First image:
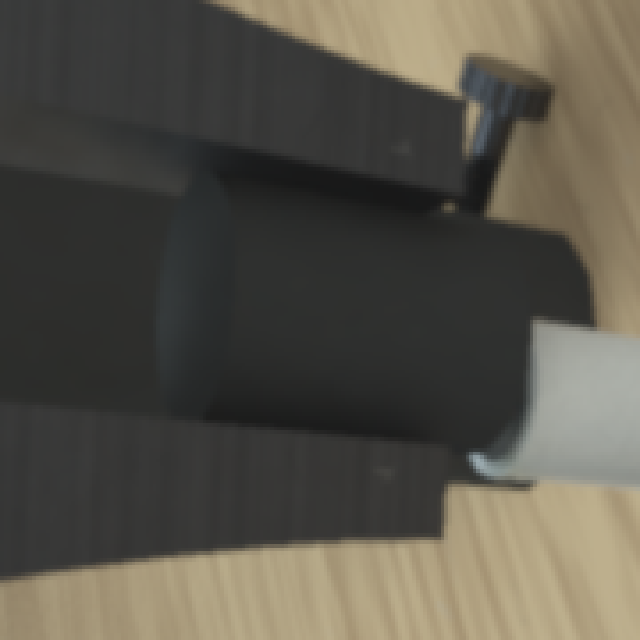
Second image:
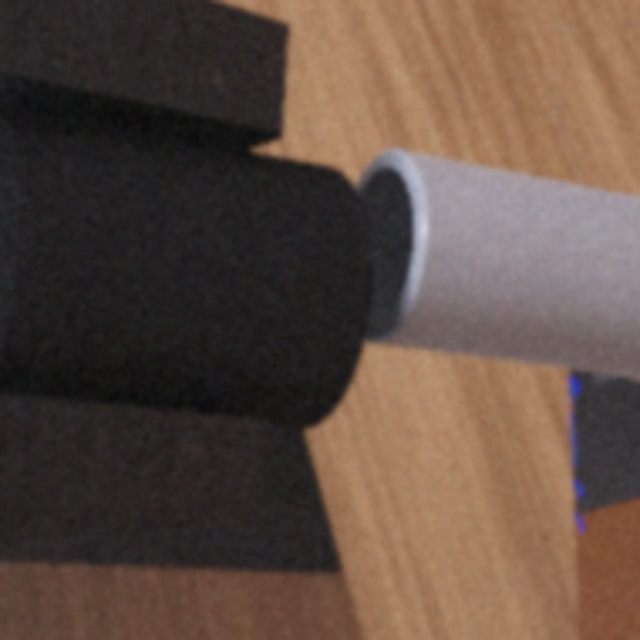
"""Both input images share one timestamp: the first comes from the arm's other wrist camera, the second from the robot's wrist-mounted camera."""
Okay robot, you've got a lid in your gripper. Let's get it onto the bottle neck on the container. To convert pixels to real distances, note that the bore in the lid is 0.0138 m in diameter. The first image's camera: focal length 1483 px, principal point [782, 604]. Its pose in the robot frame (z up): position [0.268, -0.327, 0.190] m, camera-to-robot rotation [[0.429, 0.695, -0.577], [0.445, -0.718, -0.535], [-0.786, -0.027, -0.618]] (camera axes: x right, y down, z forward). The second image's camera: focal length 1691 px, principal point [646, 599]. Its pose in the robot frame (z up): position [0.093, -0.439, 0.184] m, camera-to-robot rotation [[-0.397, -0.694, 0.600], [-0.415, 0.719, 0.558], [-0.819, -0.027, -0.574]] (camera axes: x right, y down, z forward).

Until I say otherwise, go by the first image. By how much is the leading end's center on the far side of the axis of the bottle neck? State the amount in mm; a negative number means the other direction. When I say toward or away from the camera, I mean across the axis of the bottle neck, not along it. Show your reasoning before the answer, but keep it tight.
The first image: leading end at [480, 343], bottle neck at [496, 396]
The second image: leading end at [317, 299], bottle neck at [378, 246]
Let g be the gap along the axis, d the offset away from the first image's camera, and s the offset downward in the first image
s ≈ -3.8 mm
In the first image it looks 1.6 mm out along the axis: 0.89 g + 0.45 d + 0.01 s = 1.6
In the second image it looks 3.4 mm out along the axis: 0.91 g - 0.42 d + 0.02 s = 3.4
Solving: g = 2.9 mm, d = -2.0 mm
So: -2.0
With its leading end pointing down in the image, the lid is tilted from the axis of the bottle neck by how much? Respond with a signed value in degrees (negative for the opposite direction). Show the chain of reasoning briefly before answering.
Leading end at [480, 343]
20 mm back along its center line: [207, 303]
If it were straight, that would be at [207, 303]
The difference has a component of 0.0 px down in the image
At about 15.17 px/mm, that's 0.0 / 15.17 = 0.0 mm
Its rear end leans asin(0.0 / 20) = 0° that way
So: 0
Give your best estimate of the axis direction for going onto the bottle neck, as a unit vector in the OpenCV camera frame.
[0.79, 0.03, 0.62]
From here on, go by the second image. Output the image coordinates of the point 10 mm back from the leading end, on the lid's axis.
[166, 278]
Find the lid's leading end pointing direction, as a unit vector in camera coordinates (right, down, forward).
[0.82, 0.03, 0.57]
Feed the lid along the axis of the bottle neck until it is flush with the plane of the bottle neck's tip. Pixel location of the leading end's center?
[358, 304]
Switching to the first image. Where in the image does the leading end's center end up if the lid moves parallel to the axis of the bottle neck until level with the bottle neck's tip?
[514, 348]
